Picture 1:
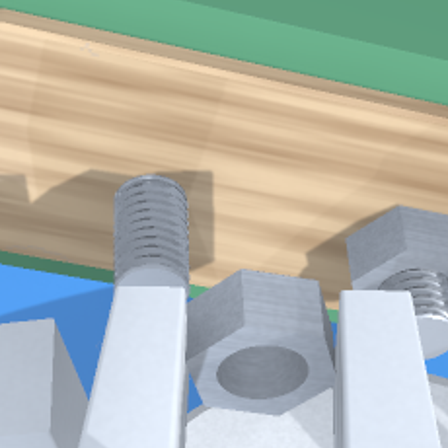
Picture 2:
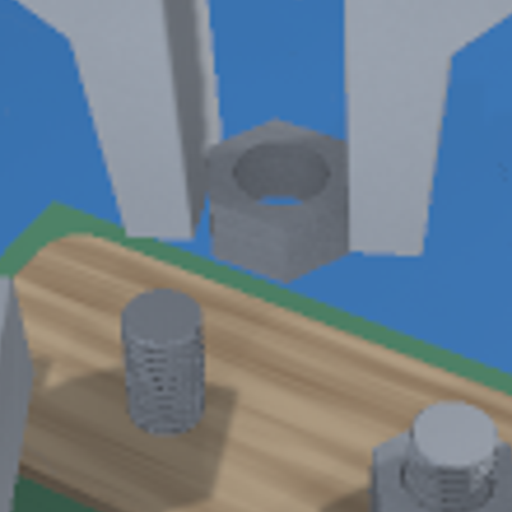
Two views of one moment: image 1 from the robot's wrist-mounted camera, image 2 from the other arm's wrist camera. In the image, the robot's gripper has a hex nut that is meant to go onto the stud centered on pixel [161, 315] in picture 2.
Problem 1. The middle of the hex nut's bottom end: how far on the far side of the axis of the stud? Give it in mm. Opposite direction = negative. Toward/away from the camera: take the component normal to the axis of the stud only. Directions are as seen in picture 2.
3
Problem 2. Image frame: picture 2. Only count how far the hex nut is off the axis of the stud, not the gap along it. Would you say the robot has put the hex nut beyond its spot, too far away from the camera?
Yes
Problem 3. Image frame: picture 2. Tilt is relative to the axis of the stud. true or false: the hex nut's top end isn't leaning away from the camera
true
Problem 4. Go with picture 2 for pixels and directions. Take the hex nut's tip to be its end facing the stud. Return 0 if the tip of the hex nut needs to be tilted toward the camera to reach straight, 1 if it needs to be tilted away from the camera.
0
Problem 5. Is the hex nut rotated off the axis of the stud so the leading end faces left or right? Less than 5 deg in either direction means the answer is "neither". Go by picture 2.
neither
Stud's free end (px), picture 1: (152, 292)
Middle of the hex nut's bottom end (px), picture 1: (258, 314)
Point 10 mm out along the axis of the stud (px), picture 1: (153, 370)
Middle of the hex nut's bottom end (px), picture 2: (280, 228)
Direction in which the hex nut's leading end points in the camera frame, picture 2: [0.01, 0.67, 0.74]
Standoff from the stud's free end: 8 mm
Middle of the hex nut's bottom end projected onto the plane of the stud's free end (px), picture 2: (278, 289)
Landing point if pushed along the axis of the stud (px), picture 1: (253, 252)
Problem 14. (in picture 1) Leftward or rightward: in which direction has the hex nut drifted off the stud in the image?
Rightward
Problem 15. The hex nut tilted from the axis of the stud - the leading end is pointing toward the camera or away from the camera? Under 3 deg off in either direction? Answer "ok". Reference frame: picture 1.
ok
